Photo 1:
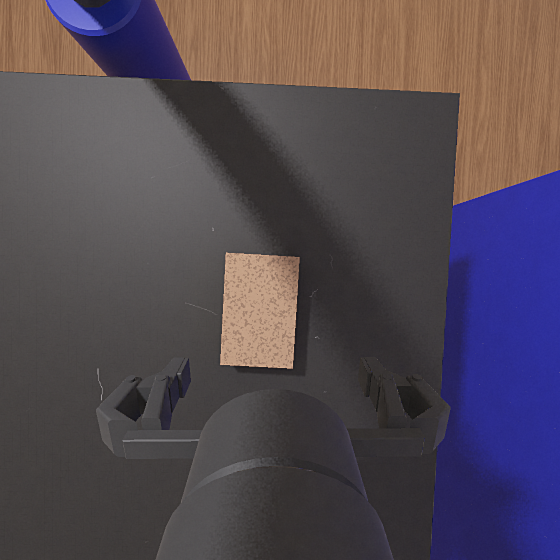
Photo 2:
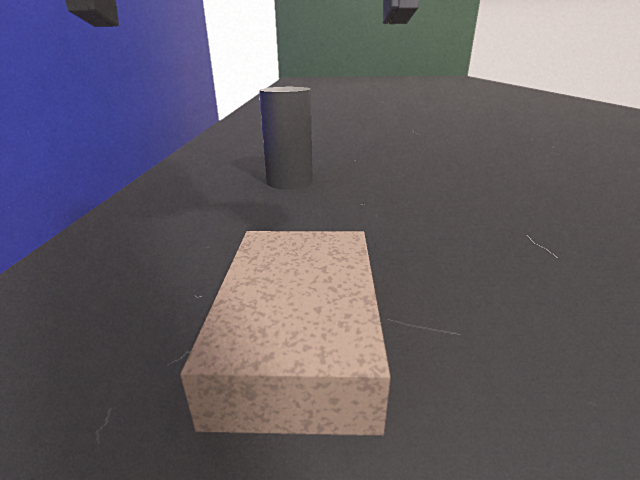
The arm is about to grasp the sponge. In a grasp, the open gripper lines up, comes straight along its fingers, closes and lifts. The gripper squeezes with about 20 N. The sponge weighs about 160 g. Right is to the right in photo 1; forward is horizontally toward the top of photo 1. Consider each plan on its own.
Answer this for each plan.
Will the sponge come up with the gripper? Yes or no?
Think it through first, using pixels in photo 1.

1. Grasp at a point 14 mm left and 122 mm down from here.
Open fingertips: (209, 327) and (310, 327)
Their height above the table: 9 mm
Way in: clear.
The fingers overlap it by 22 mm from their tips.
Width at the pads: 67 mm
Once gripped, the pads press on it head-on.
Weight: about 160 g
Center of mass: (260, 308)
The pads can hold that.
Answer: Yes

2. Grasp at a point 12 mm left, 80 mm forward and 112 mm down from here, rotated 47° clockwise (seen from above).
Open fingertips: (226, 205) and (298, 283)
Their height above the table: 19 mm
Way in: a finger hits the sponge at (292, 294).
Answer: No

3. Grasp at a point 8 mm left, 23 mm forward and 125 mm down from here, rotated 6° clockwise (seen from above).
Open fingertips: (216, 297) and (316, 308)
Their height above the table: 6 mm
Way in: clear.
The fingers overlap it by 26 mm from their tips.
Width at the pads: 67 mm
Once gripped, the pads press on it head-on.
Weight: about 160 g
Center of mass: (260, 308)
The pads can hold that.
Answer: Yes

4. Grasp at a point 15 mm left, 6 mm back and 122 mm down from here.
Open fingertips: (208, 333) and (309, 333)
Their height above the table: 9 mm
Way in: clear.
The fingers overlap it by 23 mm from their tips.
Width at the pads: 67 mm
Once gripped, the pads press on it head-on.
Weight: about 160 g
Center of mass: (260, 308)
The pads can hold that.
Answer: Yes

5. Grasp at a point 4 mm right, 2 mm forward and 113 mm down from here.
Open fingertips: (227, 327) and (330, 327)
Their height above the table: 17 mm
Way in: a finger hits the sponge at (221, 341).
Answer: No

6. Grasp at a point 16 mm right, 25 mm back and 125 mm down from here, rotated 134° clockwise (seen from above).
Open fingertips: (256, 386) and (325, 316)
Their height above the table: 6 mm
Way in: clear.
The fingers overlap it by 26 mm from their tips.
They meet a corner or a slope.
That's too steep for friction to hold.
Answer: No

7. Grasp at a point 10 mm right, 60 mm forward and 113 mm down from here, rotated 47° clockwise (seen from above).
Open fingertips: (250, 227) and (321, 304)
Their height above the table: 18 mm
Way in: clear.
The fingers overlap it by 13 mm from their tips.
They meet a corner or a slope.
That's too steep for friction to hold.
Answer: No

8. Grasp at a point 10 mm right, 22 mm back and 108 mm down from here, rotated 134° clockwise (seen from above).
Open fingertips: (249, 390) and (322, 316)
Their height above the table: 23 mm
Way in: clear.
The fingers overlap it by 8 mm from their tips.
They meet a corner or a slope.
That's too steep for friction to hold.
Answer: No
